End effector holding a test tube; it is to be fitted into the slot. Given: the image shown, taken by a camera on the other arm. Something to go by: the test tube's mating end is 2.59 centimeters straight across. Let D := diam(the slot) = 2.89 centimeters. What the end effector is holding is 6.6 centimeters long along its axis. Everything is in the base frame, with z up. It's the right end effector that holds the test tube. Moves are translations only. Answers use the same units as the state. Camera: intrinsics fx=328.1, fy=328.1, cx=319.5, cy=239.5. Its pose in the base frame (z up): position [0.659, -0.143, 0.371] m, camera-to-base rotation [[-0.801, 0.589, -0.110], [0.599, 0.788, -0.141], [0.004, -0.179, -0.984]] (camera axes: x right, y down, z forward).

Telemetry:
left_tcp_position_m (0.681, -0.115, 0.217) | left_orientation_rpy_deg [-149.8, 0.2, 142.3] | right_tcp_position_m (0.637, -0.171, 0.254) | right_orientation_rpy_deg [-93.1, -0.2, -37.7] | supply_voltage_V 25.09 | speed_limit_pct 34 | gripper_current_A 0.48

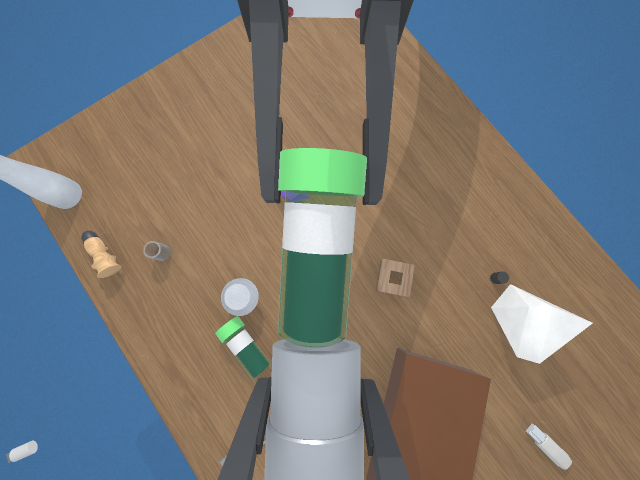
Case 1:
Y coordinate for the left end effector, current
-0.115 m

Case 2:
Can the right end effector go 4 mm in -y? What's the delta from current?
(0.000, -0.004, 0.000)
